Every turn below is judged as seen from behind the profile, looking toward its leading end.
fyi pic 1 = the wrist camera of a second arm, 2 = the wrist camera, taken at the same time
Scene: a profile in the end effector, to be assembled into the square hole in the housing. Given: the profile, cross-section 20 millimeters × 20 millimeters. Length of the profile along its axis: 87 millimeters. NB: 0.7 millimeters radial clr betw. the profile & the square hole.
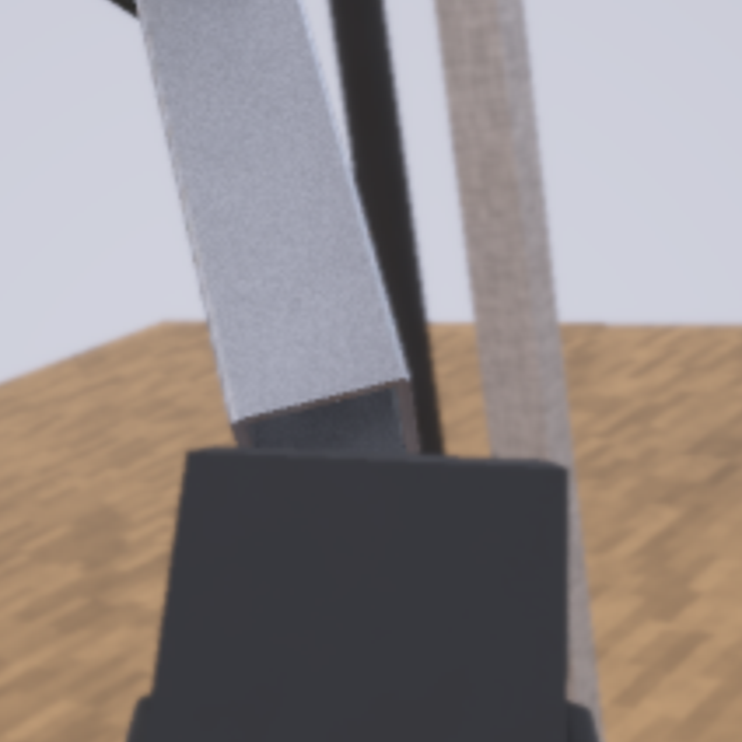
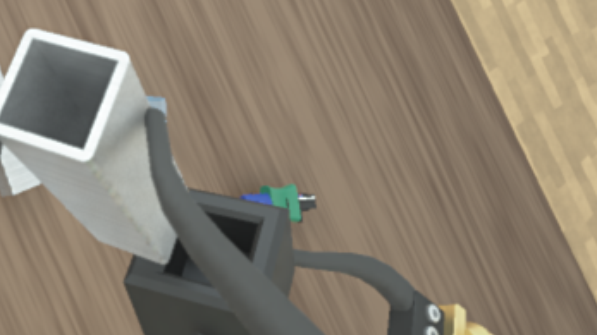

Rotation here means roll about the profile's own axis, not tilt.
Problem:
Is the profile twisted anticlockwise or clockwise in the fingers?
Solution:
Clockwise
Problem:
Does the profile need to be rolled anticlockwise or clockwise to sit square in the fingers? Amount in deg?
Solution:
Anticlockwise, 20°
